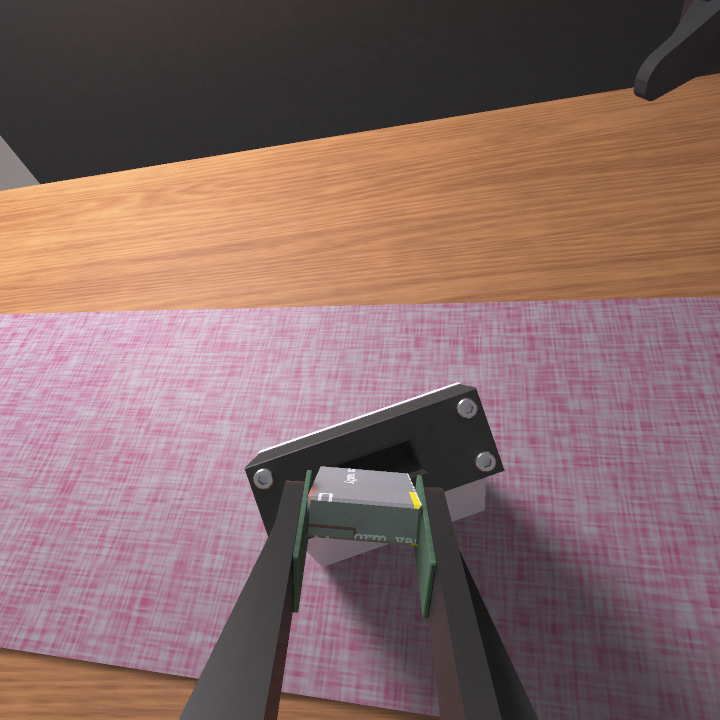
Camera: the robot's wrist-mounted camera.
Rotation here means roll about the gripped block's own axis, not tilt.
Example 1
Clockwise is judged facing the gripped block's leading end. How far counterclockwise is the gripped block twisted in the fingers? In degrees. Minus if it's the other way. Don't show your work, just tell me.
1.8

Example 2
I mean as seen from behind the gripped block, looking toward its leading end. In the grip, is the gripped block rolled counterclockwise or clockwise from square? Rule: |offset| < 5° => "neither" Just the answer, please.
neither
